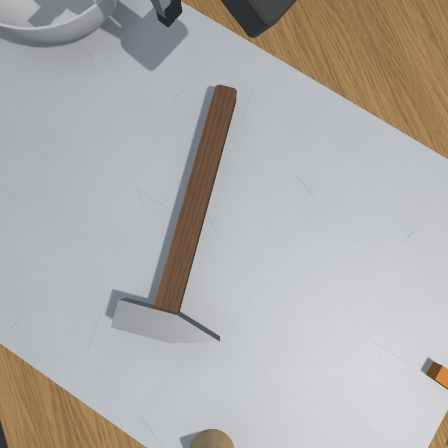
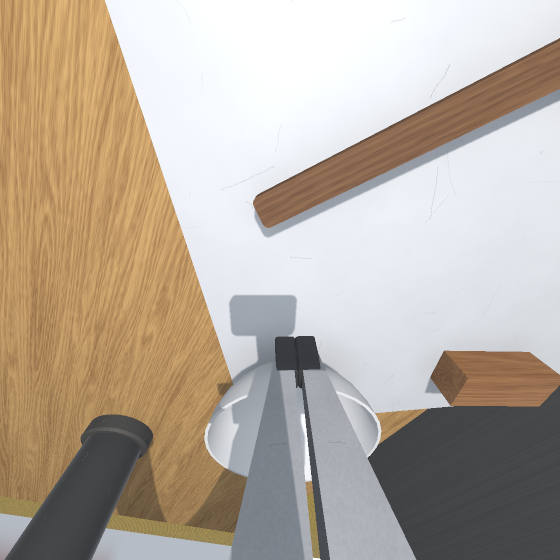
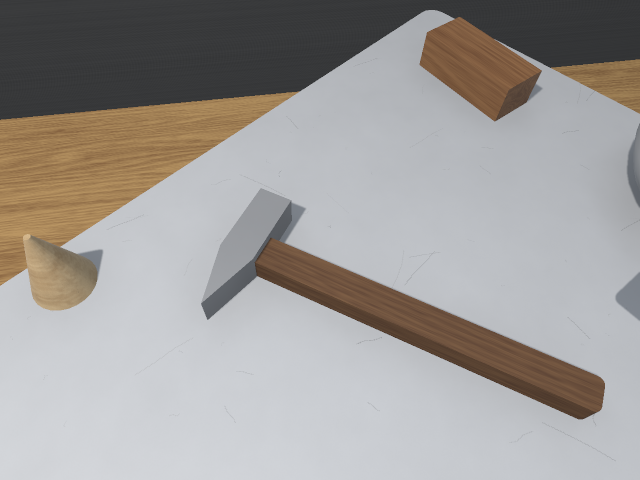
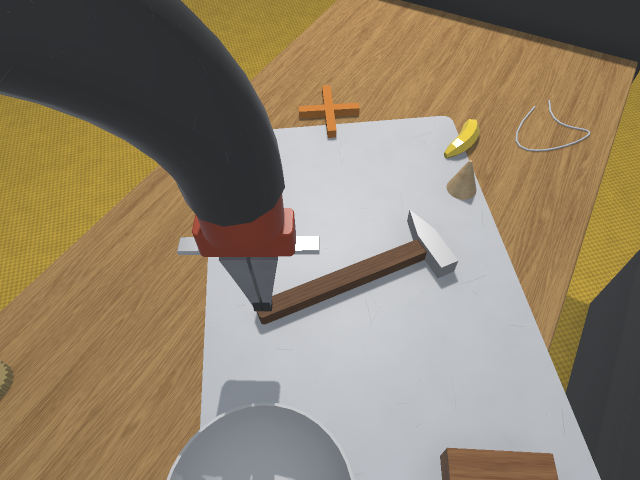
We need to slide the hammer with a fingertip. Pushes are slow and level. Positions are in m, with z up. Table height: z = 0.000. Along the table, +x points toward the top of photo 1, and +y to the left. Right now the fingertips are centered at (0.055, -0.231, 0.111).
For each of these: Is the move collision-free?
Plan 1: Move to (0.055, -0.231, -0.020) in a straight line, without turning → No
